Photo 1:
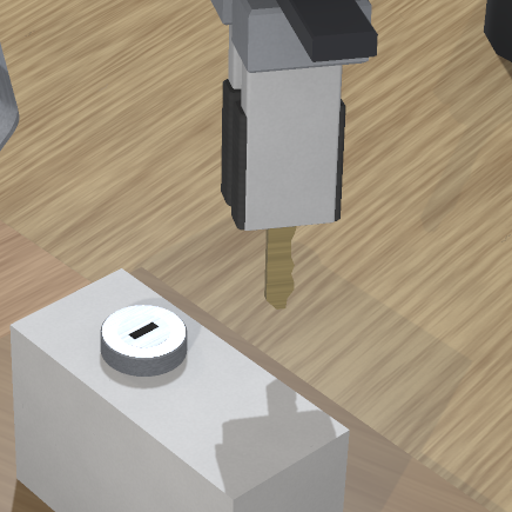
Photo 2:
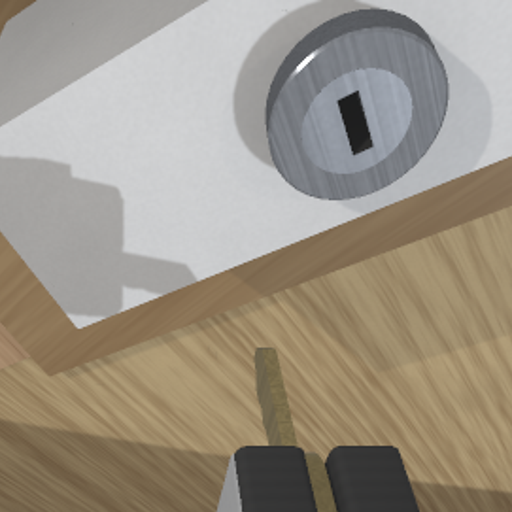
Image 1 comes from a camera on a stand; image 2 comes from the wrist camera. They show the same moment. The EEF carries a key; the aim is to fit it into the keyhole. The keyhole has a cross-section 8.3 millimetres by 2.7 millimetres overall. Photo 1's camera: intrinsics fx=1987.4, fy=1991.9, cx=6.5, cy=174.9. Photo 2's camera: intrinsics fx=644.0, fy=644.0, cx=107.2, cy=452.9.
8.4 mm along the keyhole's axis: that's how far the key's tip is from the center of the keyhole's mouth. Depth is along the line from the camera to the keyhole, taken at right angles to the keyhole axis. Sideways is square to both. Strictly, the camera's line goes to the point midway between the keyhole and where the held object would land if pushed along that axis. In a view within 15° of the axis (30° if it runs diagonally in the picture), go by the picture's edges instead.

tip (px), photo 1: [280, 306]
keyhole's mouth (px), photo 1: [143, 330]
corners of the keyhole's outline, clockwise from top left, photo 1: [128, 334], [152, 321], [159, 326], [134, 339]
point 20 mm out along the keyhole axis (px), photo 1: [144, 268]
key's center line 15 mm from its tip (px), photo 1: [281, 256]
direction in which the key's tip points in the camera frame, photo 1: [0.04, 0.87, 0.49]
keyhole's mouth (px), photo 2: [355, 124]
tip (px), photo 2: [261, 352]
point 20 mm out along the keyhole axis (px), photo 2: [381, 210]
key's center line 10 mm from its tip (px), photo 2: [270, 397]
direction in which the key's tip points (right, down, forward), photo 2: [0.00, -0.80, 0.60]
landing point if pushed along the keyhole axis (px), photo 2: [258, 319]
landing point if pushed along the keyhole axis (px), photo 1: [278, 332]
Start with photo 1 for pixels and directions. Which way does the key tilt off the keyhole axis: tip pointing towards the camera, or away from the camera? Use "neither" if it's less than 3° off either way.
towards
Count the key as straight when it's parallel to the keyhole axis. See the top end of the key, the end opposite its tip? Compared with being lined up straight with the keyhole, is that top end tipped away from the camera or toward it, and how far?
Away from the camera, 5 degrees.
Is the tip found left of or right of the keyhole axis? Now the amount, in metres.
0.035 m right
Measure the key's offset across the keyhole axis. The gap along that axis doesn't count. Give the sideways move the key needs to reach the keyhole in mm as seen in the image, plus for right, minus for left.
-35 mm
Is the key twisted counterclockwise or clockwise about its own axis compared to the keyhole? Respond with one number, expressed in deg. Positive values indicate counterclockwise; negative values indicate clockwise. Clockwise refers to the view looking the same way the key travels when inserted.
-30
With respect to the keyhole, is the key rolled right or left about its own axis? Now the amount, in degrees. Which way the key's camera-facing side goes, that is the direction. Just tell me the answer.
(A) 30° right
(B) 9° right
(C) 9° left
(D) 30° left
D
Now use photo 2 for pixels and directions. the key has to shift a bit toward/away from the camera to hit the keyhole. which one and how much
toward, 30 mm
